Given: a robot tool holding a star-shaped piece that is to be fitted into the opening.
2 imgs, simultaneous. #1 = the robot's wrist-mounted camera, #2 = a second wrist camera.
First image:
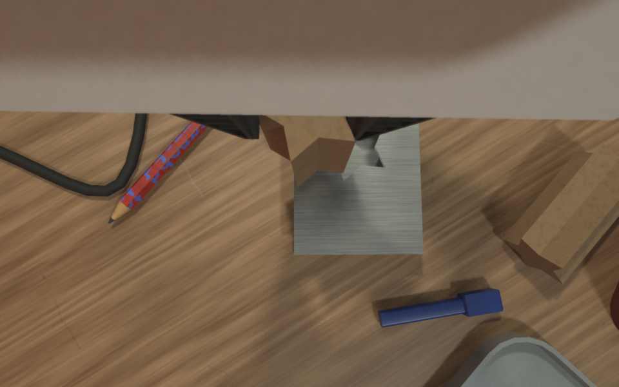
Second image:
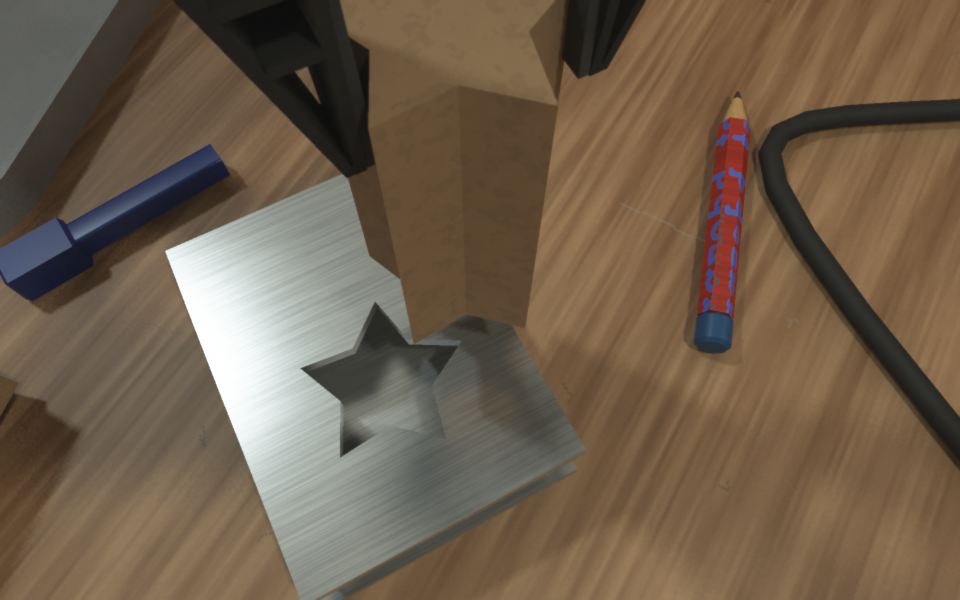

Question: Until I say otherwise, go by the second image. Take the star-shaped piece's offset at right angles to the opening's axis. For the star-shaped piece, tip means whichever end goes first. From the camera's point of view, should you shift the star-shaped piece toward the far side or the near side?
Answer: The near side
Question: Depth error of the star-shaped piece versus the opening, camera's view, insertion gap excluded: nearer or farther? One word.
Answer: farther
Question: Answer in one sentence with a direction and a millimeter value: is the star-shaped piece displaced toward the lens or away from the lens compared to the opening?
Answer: It is displaced 12 mm away from the lens.
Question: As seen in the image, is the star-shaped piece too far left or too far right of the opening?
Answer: Too far right
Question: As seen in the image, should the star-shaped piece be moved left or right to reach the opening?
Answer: Left
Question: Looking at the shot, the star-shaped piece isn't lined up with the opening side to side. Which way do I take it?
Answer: Left
